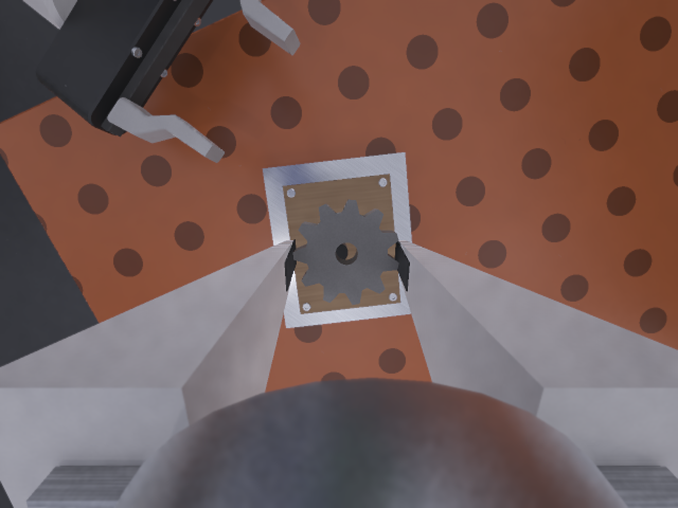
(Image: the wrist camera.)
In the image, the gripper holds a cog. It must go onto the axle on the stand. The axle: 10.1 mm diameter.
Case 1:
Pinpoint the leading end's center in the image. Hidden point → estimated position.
x=346, y=249
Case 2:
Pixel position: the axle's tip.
x=338, y=252
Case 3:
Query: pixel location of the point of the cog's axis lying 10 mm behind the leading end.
x=346, y=252
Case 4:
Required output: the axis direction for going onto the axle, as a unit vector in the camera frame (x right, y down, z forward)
[-0.02, -0.17, 0.99]
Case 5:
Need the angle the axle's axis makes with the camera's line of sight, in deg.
9.6
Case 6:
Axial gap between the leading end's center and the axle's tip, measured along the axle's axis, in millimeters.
Unclear when looking along the axis: about 0 to 16 mm. A look from the side would settle it.
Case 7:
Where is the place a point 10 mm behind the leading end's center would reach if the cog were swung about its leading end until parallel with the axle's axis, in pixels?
x=346, y=252
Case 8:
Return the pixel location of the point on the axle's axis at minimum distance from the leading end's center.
x=338, y=254
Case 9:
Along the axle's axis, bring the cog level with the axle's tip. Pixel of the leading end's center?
x=345, y=248
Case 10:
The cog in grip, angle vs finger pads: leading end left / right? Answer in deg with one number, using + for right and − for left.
0.0
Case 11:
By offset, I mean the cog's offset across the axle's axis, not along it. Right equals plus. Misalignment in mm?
4 mm
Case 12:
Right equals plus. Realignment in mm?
-4 mm
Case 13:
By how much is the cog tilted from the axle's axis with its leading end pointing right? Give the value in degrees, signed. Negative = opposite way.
1.1
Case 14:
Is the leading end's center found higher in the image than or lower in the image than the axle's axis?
higher
